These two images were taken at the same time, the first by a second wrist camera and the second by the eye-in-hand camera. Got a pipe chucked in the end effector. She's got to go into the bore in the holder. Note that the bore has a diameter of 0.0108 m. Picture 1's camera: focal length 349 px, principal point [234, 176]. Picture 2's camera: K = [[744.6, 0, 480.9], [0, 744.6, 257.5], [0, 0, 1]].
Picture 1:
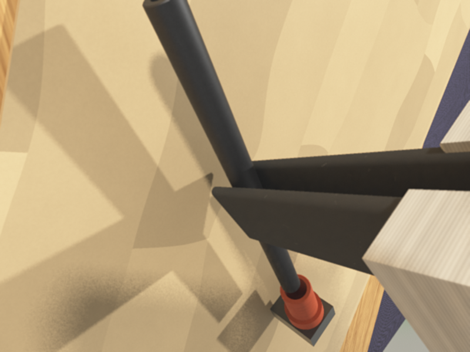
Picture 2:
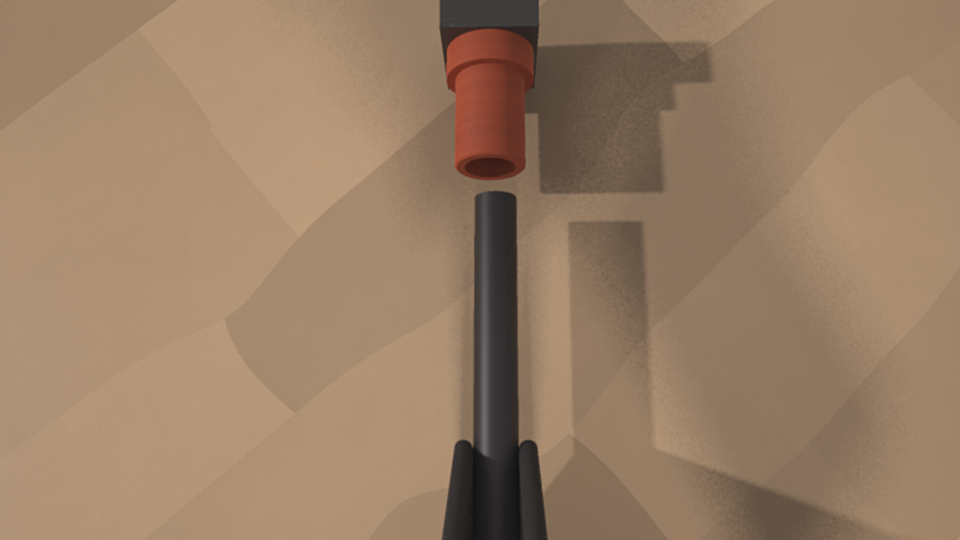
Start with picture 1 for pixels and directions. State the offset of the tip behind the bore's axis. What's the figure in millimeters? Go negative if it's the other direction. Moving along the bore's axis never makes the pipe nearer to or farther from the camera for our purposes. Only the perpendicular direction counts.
0
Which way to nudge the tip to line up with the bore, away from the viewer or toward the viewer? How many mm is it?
0 mm
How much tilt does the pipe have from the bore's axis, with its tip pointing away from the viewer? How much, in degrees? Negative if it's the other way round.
0
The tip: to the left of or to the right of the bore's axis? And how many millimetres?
1 mm left
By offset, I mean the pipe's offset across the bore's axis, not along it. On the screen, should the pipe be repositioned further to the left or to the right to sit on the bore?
It should be repositioned further to the right.
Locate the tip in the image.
[290, 283]
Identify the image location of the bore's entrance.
[295, 288]
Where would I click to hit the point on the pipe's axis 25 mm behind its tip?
[278, 256]
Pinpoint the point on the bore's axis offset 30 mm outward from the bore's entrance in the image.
[281, 256]
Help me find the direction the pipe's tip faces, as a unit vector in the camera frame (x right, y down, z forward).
[0.31, 0.66, 0.69]
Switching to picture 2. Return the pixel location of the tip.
[495, 198]
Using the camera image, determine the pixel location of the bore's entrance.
[490, 167]
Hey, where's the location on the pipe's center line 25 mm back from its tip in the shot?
[495, 316]
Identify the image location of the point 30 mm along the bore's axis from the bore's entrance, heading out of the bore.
[490, 307]
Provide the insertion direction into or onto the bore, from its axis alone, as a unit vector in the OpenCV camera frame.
[0.00, -0.96, 0.27]
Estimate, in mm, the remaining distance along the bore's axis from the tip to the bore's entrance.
7 mm
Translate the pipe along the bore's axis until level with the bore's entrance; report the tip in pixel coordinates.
[495, 168]
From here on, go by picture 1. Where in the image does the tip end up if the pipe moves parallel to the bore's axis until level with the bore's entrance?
[293, 289]
